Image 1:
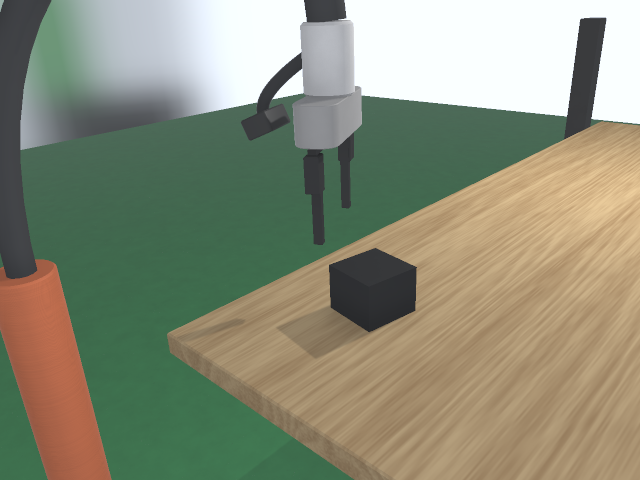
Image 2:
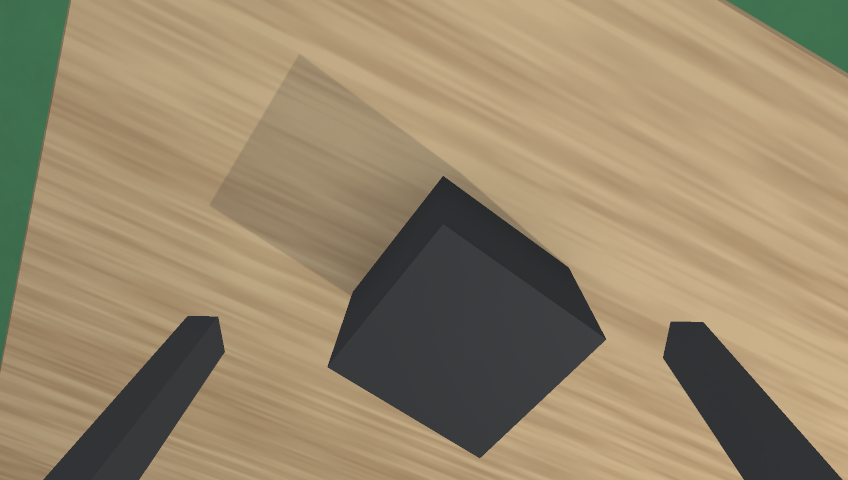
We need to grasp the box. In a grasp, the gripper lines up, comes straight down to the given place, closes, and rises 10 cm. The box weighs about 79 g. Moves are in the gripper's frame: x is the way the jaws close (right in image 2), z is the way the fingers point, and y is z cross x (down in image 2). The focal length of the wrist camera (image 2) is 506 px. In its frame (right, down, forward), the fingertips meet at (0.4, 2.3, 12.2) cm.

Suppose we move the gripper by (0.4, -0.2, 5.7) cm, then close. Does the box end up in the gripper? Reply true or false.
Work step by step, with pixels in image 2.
Open fingertips: (300, 236) and (610, 238)
Their height above the table: 5.5 cm
Way in: clear.
The fingers overlap it by 0.4 cm from their tips.
They meet a corner or a slope.
That's too steep for friction to hold.
Answer: false
